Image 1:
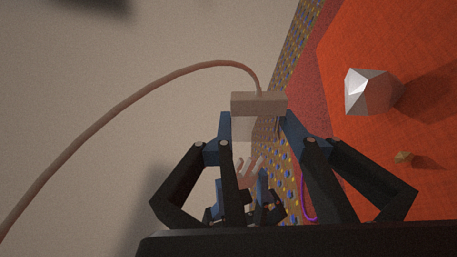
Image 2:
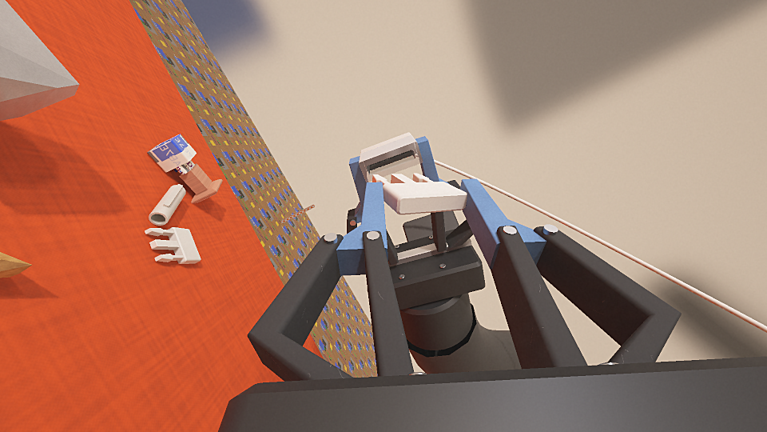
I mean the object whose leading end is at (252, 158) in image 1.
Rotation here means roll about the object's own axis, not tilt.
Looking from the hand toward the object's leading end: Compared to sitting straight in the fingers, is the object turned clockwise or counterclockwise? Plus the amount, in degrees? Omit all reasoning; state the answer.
5° clockwise
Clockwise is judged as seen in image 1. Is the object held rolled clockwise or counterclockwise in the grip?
counterclockwise
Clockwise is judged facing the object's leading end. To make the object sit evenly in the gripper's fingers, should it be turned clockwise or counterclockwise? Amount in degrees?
5° clockwise
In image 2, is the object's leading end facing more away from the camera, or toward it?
away
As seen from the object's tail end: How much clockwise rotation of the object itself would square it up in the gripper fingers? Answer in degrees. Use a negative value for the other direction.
-5
